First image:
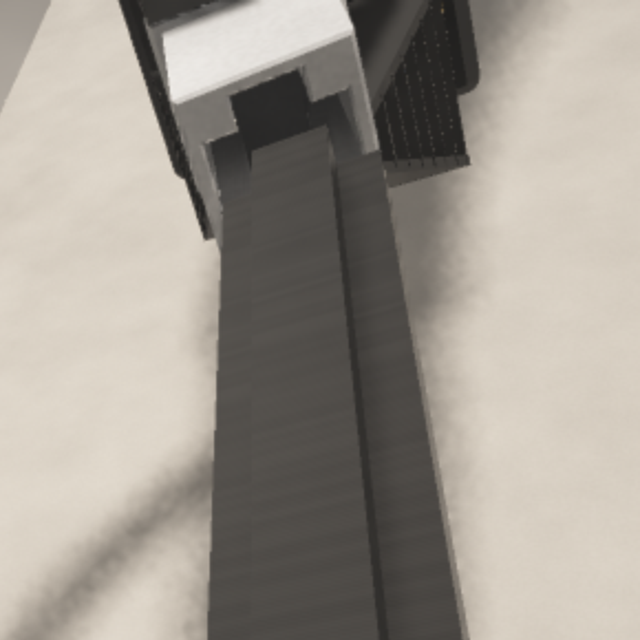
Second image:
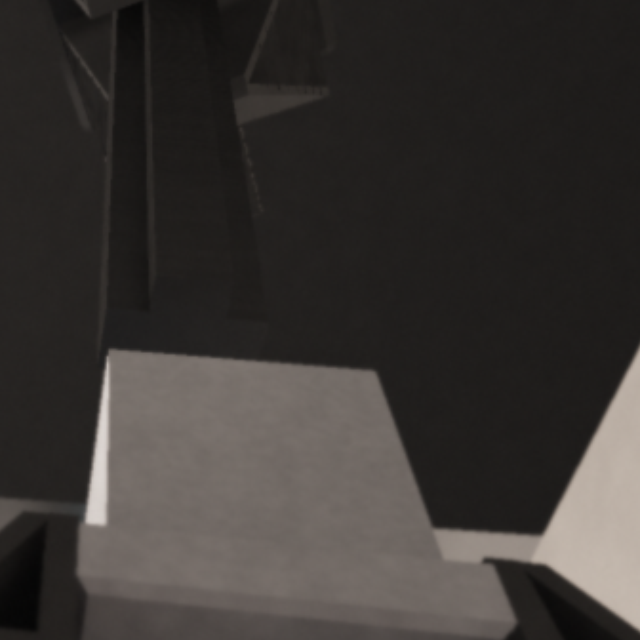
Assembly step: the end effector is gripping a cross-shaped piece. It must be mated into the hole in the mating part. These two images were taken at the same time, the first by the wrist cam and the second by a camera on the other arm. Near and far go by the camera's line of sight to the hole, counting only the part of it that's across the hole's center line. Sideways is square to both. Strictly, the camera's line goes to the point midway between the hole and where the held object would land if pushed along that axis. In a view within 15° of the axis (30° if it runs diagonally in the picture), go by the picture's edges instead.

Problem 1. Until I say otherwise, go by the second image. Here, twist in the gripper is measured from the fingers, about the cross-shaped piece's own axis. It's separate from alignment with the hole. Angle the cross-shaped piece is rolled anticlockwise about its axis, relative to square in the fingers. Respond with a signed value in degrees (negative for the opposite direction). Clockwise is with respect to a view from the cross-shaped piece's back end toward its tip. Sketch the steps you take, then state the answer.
Across its tip, its midline runs from [101, 338] to [260, 353]
Square in the fingers, that would run from [104, 365] to [260, 325]
So it's rolled about 24° anticlockwise
=> 24
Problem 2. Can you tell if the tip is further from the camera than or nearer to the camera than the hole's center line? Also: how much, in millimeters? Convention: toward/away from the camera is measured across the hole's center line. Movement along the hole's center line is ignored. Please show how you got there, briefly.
The second image: tip at [180, 346], hole at [216, 461]
The first image: tip at [308, 209], hole at [283, 152]
Let g be the gap along the axis, d the offset away from the second image's camera, and s the offset to the right in the second image
s ≈ -1.9 mm
In the second image it looks 10.3 mm out along the axis: 0.59 g - 0.81 d - 0.02 s = 10.3
In the first image it looks 0.6 mm across the axis (right is positive): 0.96 d - 0.27 s = 0.6
Solving: g = 17.5 mm, d = 0.1 mm
=> Further, 0.1 mm
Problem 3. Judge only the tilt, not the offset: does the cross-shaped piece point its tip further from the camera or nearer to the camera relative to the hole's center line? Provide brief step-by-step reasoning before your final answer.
Tip at [180, 346]
50 mm back along its center line: [167, 105]
If it were straight, that would be at [162, 144]
The difference has a component of 38.8 px nearer to the camera
At about 8.09 px/mm, that's 38.8 / 8.09 = 4.8 mm
Its back end leans asin(4.8 / 50) = 6° that way, so its tip points further from the camera
=> Further
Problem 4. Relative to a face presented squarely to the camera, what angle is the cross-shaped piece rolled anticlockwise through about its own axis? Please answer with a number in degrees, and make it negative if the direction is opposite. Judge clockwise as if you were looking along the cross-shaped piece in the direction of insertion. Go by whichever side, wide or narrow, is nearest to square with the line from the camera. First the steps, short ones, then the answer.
Across its tip, its midline runs from [101, 338] to [260, 353]
Square to the camera, that would run from [101, 352] to [262, 339]
So it's rolled about 12° anticlockwise
=> 12
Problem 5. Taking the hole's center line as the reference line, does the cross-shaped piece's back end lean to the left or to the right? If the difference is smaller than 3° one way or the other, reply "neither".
neither
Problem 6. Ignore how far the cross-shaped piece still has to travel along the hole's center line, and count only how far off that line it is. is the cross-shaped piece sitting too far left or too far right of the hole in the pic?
too far left
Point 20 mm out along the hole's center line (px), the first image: [310, 241]
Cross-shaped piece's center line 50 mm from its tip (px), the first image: [335, 591]
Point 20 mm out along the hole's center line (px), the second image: [200, 328]
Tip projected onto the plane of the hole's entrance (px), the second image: [190, 465]
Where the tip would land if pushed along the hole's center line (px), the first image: [285, 133]
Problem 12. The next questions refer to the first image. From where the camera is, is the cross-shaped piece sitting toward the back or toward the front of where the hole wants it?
front
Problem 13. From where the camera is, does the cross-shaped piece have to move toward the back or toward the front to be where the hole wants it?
back
